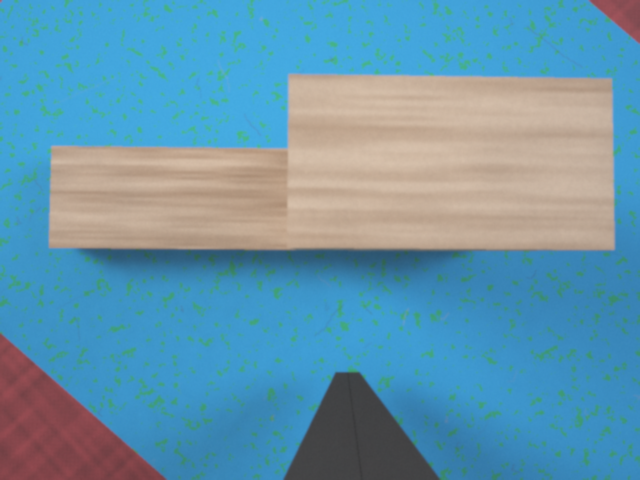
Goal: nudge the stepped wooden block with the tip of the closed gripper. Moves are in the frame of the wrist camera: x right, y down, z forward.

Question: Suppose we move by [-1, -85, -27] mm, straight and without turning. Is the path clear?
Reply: No

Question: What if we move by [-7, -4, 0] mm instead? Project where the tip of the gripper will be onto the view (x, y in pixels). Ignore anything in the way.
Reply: [325, 366]

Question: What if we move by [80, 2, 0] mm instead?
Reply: [581, 385]

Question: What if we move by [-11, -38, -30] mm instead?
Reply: [314, 276]

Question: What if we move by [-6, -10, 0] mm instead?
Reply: [329, 349]
